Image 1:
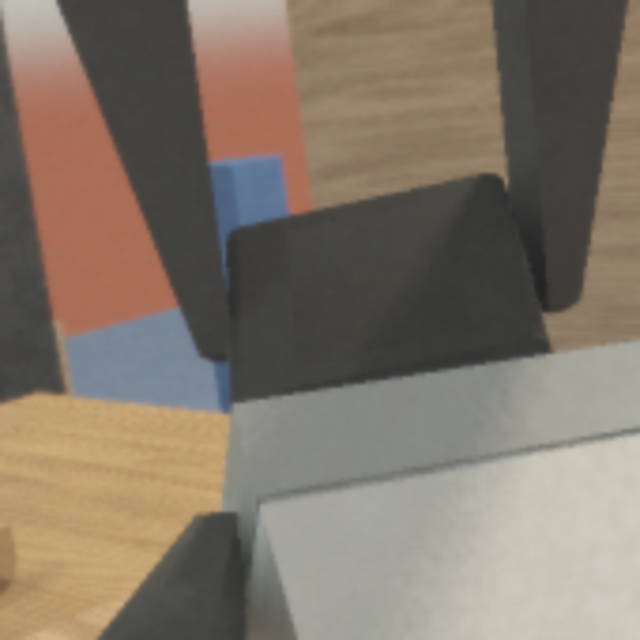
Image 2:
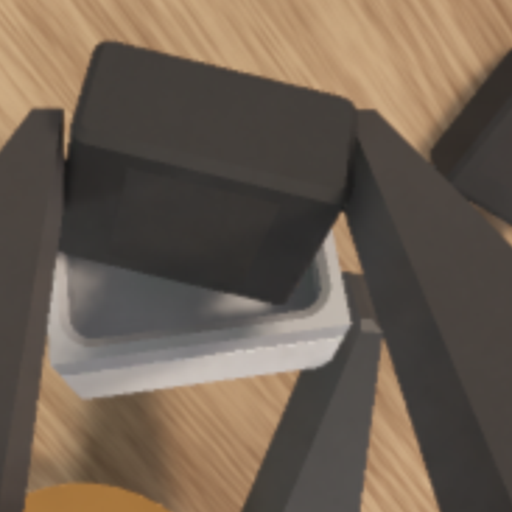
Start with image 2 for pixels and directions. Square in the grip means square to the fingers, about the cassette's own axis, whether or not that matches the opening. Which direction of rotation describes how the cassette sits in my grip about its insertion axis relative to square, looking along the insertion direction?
Clockwise
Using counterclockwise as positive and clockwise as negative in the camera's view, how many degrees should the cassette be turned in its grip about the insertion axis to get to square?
+11°
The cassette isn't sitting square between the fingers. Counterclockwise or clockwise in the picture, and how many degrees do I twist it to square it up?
Counterclockwise, 11°
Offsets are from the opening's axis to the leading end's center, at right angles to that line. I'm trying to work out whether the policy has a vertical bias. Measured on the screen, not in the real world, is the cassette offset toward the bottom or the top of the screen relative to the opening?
Top
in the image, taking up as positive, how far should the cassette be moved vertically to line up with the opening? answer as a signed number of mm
-3.2 mm
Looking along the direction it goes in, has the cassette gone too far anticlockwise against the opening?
No
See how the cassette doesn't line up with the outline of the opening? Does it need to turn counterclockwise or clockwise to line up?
counterclockwise
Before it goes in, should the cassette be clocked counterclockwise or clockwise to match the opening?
counterclockwise
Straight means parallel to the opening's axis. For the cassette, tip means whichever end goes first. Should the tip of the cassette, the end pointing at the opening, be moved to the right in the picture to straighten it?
Yes
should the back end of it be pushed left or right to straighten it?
left
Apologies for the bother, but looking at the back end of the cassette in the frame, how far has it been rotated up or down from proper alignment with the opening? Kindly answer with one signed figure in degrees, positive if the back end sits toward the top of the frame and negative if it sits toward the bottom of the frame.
+11°
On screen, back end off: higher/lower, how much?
Higher, 11°
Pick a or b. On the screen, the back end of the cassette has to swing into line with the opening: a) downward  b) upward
a
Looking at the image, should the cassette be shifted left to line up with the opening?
No
